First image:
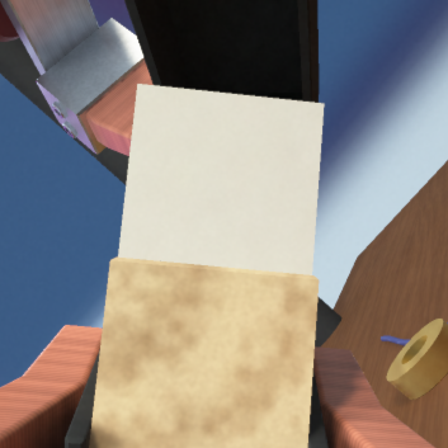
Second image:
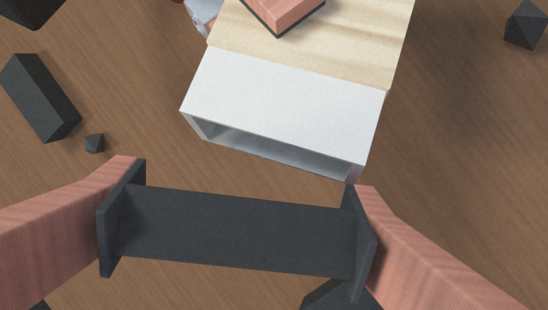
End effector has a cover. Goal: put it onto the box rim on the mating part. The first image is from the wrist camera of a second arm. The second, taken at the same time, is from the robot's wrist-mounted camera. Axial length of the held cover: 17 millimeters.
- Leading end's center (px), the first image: [225, 55]
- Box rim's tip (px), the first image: [224, 165]
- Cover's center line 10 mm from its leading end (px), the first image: [231, 8]
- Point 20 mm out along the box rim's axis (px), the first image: [235, 51]
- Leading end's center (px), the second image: [243, 203]
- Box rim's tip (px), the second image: [271, 150]
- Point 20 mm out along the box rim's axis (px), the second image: [248, 213]
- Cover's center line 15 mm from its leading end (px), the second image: [236, 258]
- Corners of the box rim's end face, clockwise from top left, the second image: [178, 110], [365, 166], [353, 186], [201, 139]
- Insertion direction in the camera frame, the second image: [0.33, -0.91, 0.26]
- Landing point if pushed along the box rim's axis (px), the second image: [264, 147]
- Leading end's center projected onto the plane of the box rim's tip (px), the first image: [215, 159]
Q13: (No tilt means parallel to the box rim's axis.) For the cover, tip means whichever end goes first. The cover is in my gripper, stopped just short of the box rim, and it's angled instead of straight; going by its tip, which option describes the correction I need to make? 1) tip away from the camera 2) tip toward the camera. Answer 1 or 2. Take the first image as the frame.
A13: 1
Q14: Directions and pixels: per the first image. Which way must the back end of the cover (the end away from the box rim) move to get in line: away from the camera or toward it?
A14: Toward it
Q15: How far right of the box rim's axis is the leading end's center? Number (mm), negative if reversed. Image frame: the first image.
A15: -1.6
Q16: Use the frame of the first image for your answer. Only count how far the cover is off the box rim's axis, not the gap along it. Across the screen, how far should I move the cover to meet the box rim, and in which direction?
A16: 1.6 mm to the right
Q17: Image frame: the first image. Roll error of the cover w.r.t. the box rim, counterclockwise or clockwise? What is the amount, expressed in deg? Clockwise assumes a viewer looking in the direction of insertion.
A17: Clockwise, 11°
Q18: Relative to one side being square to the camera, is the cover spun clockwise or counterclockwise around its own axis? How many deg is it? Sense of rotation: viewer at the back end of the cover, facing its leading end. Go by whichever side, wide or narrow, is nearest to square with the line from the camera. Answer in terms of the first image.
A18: Clockwise, 13°
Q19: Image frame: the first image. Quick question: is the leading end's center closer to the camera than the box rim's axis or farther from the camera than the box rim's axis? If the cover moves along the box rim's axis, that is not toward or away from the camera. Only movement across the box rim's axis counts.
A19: Closer
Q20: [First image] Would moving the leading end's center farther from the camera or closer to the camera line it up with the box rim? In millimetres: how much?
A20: Farther, 2.1 mm
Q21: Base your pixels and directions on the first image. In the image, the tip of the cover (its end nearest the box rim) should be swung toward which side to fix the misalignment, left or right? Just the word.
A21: right
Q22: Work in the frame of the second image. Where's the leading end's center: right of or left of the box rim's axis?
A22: Left
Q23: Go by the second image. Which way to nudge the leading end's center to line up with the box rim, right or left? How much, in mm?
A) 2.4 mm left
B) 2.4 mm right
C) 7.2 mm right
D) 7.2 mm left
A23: B
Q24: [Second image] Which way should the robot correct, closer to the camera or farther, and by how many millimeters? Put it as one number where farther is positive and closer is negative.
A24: +1.1 mm
